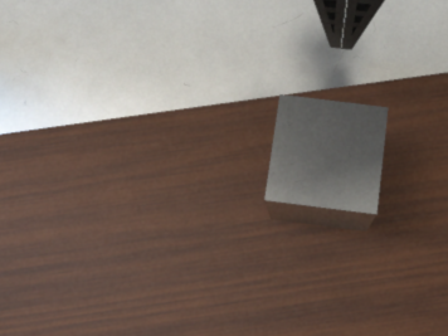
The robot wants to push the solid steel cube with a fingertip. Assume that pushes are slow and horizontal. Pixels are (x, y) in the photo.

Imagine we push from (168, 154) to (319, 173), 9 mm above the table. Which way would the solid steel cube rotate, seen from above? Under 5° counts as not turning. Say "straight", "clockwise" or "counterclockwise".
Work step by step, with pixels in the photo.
In the photo, it goes mostly right.
The center of mass is at (325, 166). Projected to the push's height, it's at (324, 173).
The push's line passes through the center of mass.
Pushing right, through the center of mass, slides it with almost no turn.
Answer: straight
